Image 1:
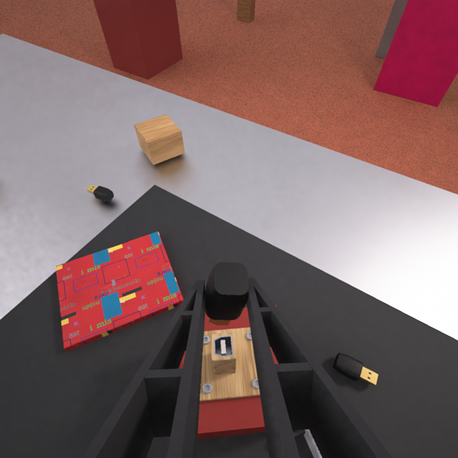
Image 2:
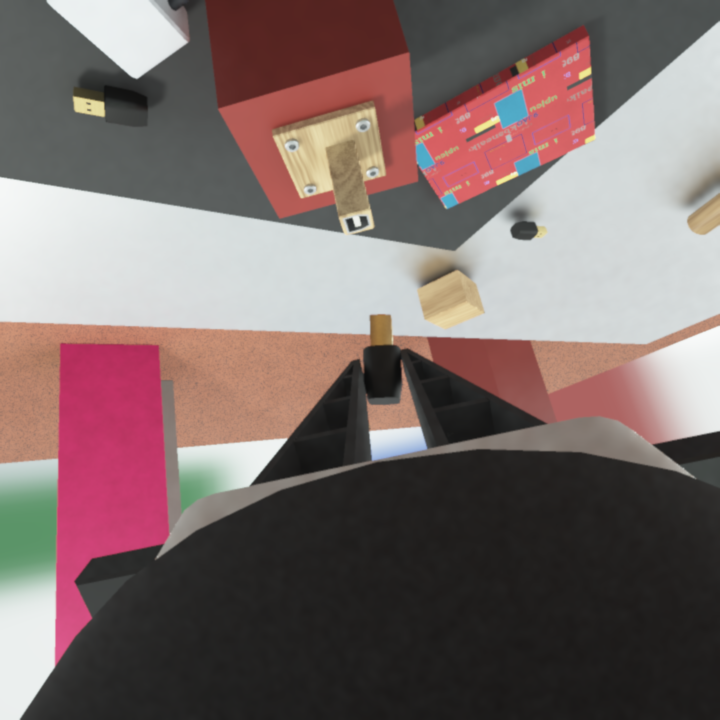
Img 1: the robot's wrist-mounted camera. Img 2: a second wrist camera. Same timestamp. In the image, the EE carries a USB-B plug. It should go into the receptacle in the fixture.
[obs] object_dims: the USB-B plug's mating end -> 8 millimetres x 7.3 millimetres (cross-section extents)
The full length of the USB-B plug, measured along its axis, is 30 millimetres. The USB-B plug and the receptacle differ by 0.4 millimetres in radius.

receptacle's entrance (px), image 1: [223, 346]
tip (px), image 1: [218, 315]
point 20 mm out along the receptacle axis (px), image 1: [222, 333]
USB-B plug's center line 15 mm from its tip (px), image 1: [224, 298]
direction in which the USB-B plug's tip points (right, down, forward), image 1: [-0.15, 0.61, 0.78]
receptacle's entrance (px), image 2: [357, 223]
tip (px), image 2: [381, 318]
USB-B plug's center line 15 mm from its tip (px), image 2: [382, 359]
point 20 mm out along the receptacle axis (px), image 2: [367, 269]
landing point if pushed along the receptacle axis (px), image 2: [359, 223]
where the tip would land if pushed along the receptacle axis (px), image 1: [221, 345]
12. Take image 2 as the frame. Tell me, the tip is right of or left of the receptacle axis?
right
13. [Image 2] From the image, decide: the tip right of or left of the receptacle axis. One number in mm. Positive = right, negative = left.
0.9
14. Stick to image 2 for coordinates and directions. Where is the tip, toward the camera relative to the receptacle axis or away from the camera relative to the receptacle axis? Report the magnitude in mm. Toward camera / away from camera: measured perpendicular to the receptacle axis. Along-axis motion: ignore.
away, 0.6 mm
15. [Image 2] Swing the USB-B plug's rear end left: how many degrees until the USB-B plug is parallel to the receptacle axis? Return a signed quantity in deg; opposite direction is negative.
-9.8
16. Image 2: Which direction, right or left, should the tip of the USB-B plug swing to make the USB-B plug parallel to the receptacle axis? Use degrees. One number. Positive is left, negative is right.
9.8
